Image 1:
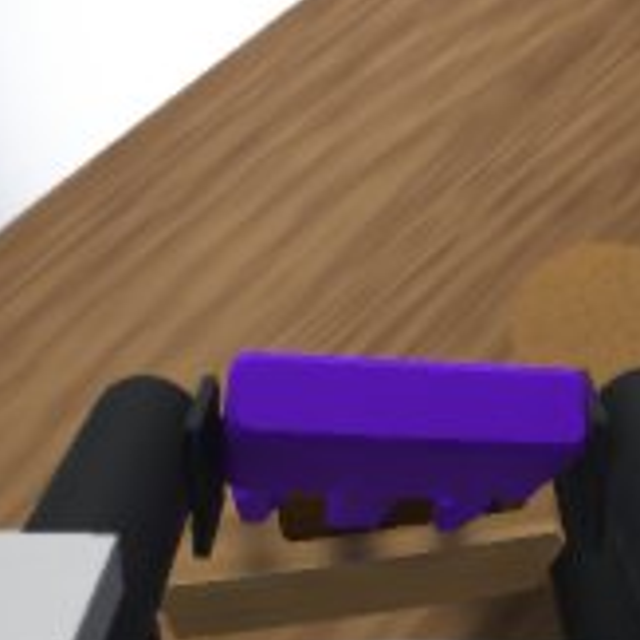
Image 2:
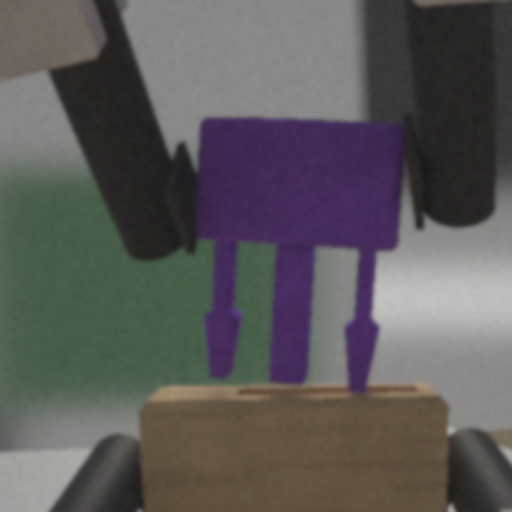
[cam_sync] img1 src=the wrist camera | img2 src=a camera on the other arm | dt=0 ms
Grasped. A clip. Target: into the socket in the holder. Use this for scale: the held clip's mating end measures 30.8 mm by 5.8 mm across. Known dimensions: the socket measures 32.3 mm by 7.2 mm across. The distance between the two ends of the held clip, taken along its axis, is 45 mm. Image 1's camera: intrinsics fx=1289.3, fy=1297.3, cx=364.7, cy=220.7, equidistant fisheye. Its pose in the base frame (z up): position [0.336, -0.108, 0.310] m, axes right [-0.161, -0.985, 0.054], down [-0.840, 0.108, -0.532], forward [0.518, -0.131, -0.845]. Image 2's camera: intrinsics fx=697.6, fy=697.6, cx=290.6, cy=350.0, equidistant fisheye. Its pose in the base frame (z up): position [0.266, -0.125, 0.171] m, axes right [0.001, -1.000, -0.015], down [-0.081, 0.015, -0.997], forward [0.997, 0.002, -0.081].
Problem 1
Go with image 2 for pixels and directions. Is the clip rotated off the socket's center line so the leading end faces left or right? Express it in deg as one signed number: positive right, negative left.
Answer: -4
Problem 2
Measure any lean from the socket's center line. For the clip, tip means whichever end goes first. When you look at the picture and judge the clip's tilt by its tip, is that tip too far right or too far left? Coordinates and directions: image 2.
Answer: The tip is too far left.
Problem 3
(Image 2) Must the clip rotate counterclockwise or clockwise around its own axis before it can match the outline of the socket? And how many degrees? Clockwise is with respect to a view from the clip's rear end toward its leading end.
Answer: Counterclockwise, 9 degrees
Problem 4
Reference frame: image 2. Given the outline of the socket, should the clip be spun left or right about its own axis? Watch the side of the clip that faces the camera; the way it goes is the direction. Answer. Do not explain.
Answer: Right
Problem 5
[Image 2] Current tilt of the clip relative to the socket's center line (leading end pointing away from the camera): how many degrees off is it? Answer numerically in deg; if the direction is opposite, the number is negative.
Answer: 6
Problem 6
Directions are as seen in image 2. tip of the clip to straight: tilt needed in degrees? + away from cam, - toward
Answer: -6°
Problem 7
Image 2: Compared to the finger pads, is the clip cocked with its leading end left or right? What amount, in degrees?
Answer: Left, 10 degrees
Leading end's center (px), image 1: [350, 505]
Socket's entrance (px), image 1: [403, 500]
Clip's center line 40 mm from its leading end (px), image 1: [405, 418]
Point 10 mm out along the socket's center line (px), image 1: [410, 475]
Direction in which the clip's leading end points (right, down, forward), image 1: [-0.14, 0.42, 0.90]
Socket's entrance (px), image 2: [328, 390]
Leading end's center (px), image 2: [288, 381]
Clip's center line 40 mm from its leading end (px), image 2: [301, 152]
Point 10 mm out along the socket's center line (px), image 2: [327, 334]
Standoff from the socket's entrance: 1.8 mm
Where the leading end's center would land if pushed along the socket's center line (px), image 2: [288, 391]
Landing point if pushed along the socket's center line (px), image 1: [349, 510]
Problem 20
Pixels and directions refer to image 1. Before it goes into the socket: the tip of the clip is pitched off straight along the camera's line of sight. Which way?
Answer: Away from the lens
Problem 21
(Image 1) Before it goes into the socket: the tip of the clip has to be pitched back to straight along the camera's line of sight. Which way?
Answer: Toward the lens
